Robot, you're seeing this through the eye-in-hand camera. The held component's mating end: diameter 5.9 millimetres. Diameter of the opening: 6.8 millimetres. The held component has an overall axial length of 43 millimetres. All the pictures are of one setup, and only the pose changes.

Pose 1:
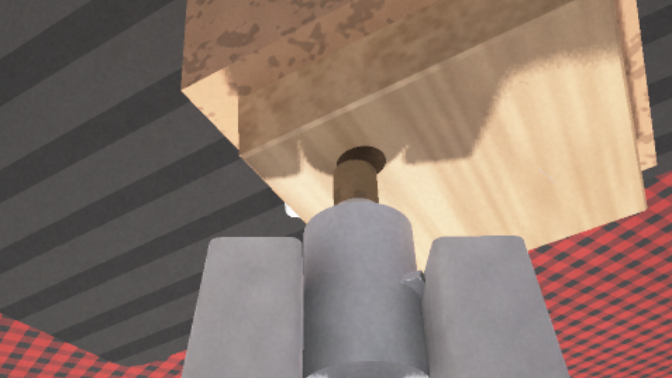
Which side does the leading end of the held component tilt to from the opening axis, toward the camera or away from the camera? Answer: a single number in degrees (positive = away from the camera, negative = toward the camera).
-1
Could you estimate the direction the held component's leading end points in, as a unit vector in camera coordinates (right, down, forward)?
[-0.01, -0.80, 0.60]

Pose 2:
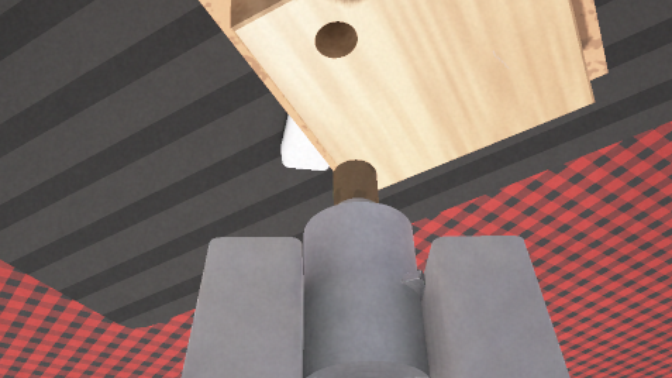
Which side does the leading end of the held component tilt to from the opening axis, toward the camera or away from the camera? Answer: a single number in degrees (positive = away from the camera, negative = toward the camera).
-2
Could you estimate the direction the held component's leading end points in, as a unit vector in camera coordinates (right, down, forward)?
[-0.01, -0.80, 0.60]
